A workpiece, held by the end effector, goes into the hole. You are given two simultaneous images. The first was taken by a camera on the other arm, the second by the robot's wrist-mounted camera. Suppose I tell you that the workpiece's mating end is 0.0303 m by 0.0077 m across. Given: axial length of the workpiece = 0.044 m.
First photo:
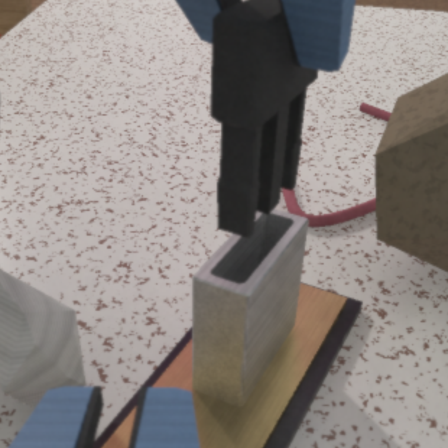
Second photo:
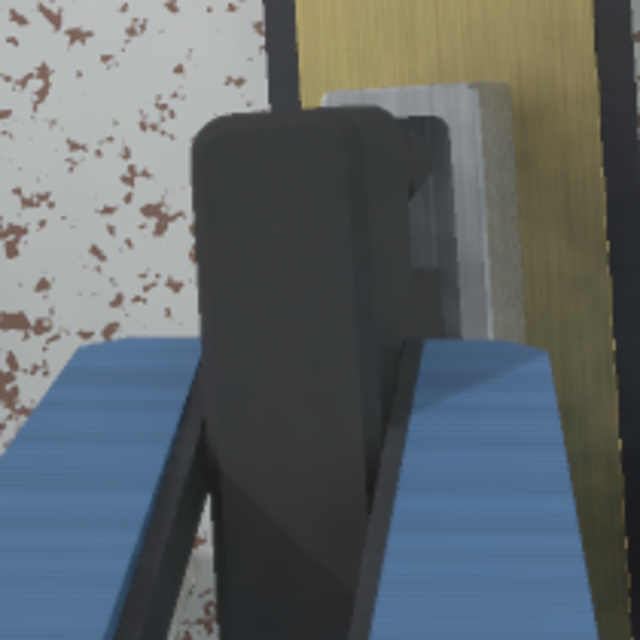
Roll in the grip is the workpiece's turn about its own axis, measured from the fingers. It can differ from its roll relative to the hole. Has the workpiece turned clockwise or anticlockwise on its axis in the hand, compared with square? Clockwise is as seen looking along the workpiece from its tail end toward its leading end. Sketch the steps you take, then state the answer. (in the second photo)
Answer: Across its leading end, its midline runs from [385, 143] to [405, 465]
Square in the fingers, that would run from [397, 143] to [393, 465]
So it's rolled about 4° anticlockwise
=> anticlockwise
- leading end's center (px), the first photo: [258, 205]
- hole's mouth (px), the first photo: [254, 245]
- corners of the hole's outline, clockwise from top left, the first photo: [264, 211], [296, 220], [243, 285], [207, 273]
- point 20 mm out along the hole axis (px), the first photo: [260, 169]
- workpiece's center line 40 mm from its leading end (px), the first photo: [273, 22]
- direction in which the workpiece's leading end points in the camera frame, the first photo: [-0.06, 0.79, 0.60]
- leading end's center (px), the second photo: [395, 304]
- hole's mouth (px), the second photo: [410, 290]
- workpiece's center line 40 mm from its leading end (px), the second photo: [301, 382]
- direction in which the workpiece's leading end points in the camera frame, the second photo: [0.00, 0.01, 1.00]
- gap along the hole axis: 10.8 mm
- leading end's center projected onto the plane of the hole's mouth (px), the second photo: [413, 288]
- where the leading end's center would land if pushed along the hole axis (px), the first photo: [255, 245]
